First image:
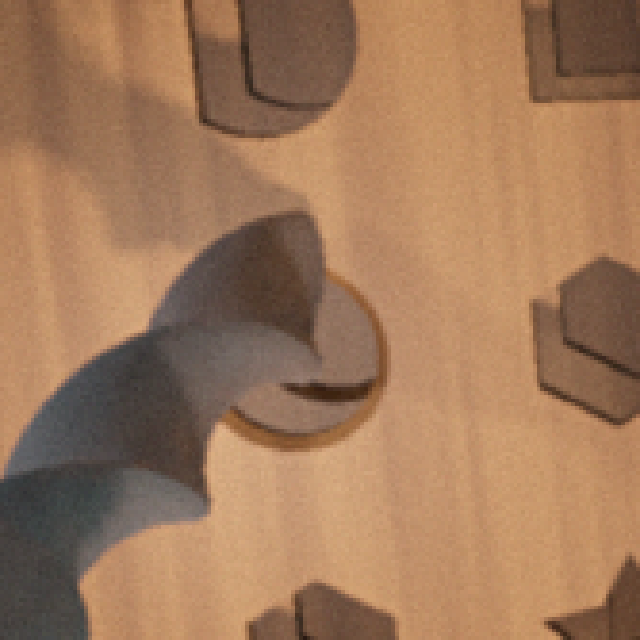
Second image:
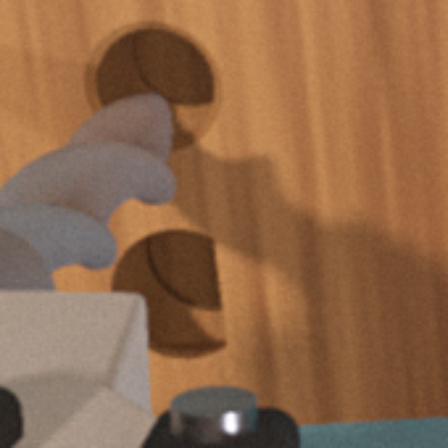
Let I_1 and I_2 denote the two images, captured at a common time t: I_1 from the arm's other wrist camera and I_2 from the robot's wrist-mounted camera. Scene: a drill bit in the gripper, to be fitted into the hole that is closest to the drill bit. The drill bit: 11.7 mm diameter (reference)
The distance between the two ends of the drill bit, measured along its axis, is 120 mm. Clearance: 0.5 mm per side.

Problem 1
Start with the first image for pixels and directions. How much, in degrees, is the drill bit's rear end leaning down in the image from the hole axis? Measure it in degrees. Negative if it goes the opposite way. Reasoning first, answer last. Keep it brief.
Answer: Leading end at [287, 285]
50 mm back along its center line: [77, 512]
If it were straight, that would be at [112, 445]
The difference has a component of 67.8 px down in the image
At about 16.97 px/mm, that's 67.8 / 16.97 = 4.0 mm
Its rear end leans asin(4.0 / 50) = 5° that way, so its leading end points up in the image
=> +5
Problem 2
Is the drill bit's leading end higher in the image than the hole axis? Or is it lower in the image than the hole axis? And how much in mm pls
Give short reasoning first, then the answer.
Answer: Leading end at [287, 285], hole at [288, 356]
Gap along the axis ≈ 2.5 mm
Pushed straight in, it lands at [294, 278]
Its miss has a component of 77.5 px up in the image
Scale that way ≈ 13.42 px/mm
Offset = 77.5 / 13.42 = 5.8 mm
=> 5.8 mm higher
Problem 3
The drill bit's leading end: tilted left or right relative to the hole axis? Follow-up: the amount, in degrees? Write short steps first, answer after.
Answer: Leading end at [287, 285]
50 mm back along its center line: [77, 512]
If it were straight, that would be at [112, 445]
The difference has a component of 43.4 px left
At about 17.71 px/mm, that's 43.4 / 17.71 = 2.5 mm
Its rear end leans asin(2.5 / 50) = 3° that way, so its leading end points right
=> 3 degrees right
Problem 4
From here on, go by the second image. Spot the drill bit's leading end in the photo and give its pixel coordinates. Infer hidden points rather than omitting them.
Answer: [145, 145]
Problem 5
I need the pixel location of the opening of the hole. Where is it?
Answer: [153, 87]
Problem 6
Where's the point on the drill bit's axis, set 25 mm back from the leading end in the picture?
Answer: [95, 190]
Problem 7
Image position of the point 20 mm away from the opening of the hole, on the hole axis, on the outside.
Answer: [107, 133]
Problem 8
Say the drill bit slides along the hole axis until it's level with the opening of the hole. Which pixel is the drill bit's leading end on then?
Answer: [150, 139]
